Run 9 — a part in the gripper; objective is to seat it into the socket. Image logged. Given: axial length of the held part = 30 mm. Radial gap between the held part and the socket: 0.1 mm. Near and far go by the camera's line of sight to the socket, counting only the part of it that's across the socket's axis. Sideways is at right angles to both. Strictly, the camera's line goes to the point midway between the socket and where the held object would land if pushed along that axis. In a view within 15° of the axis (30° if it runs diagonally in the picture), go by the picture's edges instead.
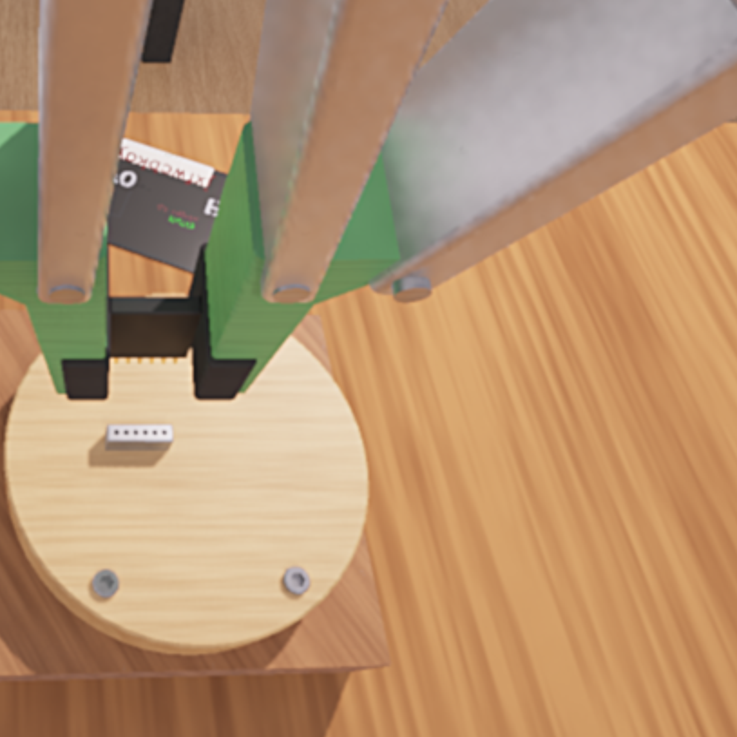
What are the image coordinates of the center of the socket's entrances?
(140, 432)
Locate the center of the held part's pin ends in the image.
(145, 361)
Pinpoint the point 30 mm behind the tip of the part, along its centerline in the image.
(155, 305)
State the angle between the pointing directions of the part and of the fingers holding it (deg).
0.0 degrees
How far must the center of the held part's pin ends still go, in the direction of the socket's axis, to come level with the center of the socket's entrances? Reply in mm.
38.6 mm
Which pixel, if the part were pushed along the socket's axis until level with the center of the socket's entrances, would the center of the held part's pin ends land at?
(123, 426)
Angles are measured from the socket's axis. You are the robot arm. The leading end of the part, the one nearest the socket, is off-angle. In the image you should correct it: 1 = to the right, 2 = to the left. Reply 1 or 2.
2
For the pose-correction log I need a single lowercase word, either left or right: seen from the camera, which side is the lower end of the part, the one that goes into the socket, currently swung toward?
right
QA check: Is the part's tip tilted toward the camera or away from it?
The tip is tilted 8.1° away from the camera.
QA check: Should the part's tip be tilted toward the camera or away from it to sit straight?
The tip should be tilted 8.1° toward the camera.
